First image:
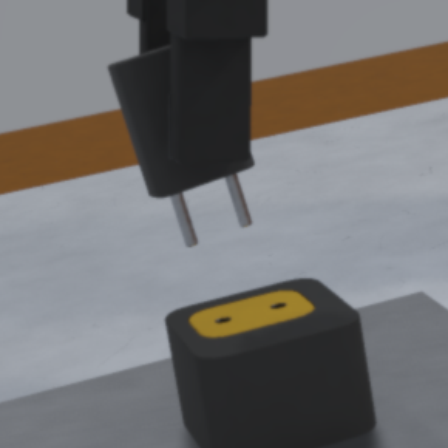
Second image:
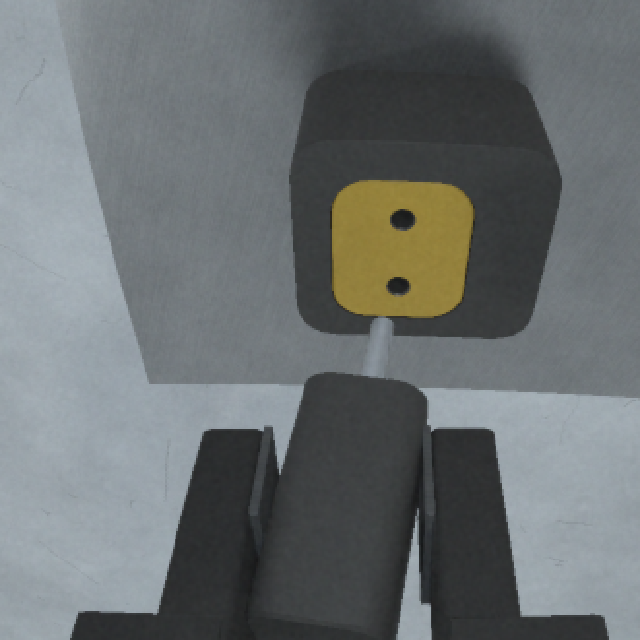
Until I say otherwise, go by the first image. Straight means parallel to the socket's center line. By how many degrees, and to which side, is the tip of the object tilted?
8° to the right
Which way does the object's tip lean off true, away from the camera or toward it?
Toward
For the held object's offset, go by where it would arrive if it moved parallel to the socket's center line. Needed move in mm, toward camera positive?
2.2 mm
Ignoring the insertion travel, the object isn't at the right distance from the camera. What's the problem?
It's too far from the camera.
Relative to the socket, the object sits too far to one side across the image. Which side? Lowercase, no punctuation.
left
